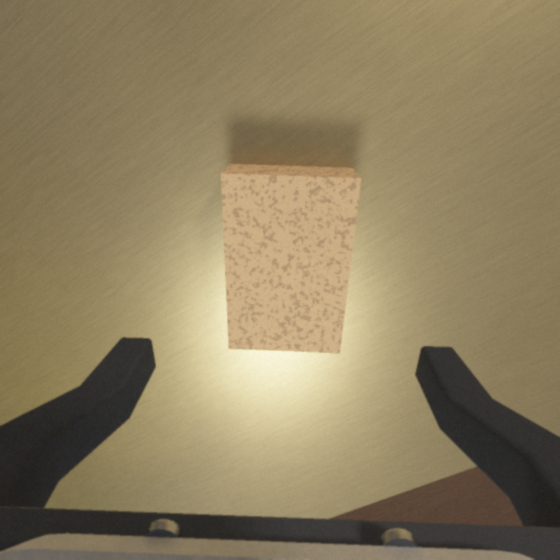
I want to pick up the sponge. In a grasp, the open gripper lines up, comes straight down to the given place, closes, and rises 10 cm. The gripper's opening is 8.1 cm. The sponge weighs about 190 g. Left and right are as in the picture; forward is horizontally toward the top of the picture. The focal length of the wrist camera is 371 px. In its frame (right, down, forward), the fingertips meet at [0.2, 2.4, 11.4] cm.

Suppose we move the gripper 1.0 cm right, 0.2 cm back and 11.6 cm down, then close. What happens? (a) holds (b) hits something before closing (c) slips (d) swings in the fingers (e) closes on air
b

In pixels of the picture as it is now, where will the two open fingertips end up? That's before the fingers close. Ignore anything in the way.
[237, 235] and [374, 239]

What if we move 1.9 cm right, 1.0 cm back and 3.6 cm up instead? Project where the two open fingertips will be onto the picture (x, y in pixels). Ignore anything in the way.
[189, 484] and [541, 497]

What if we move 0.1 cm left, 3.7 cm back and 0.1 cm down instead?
[168, 436] and [398, 444]

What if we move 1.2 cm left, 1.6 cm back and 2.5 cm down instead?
[152, 347] and [360, 353]
